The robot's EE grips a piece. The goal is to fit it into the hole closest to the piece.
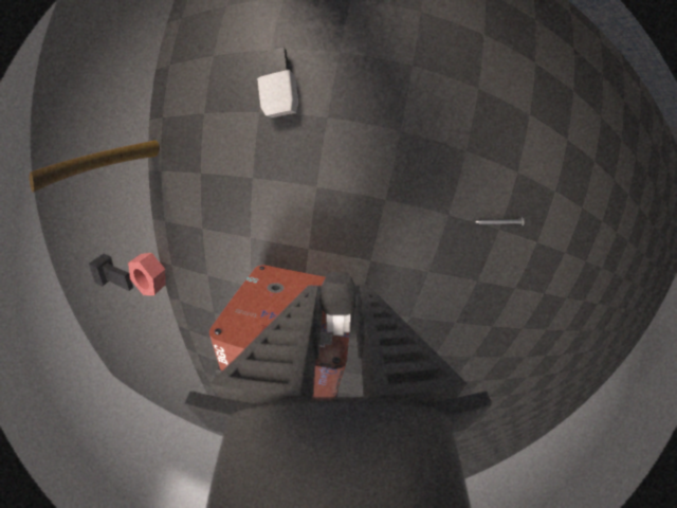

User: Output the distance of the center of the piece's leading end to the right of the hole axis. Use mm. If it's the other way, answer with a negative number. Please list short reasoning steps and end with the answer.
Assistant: Tip at (338, 327), hole at (320, 337)
Gap along the axis ≈ 5.3 mm
Pushed straight in, it lands at (337, 334)
Its miss has a component of 16.1 px to the right
Scale that way ≈ 1.83 px/mm
Offset = 16.1 / 1.83 = 8.8 mm
=> 8.8
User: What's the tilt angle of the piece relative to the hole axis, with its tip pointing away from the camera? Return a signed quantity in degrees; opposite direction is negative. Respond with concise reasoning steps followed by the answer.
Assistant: If it were straight, the piece would be seen about 46° from end-on
It's seen about 45° from end-on
Its back end leans 46 - 45 = 1° nearer to the camera, so its tip points further from the camera
=> 1
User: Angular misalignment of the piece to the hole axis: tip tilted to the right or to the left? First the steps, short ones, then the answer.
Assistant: Tip at (338, 327)
30 mm back along its center line: (338, 282)
If it were straight, that would be at (348, 282)
The difference has a component of 9.7 px to the left
At about 2.14 px/mm, that's 9.7 / 2.14 = 4.5 mm
Its back end leans asin(4.5 / 30) = 9° that way, so its tip points to the right
=> Right
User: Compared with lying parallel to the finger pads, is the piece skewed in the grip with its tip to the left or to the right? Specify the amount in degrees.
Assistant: 0°
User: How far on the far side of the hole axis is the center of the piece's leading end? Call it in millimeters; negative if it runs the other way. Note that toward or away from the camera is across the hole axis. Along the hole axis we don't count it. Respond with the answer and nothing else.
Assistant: 4.7
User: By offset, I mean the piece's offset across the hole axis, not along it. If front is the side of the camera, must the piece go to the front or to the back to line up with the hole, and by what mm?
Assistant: To the front, 4.7 mm.
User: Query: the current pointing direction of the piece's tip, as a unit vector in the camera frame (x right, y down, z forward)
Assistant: [0.00, 0.89, 0.46]
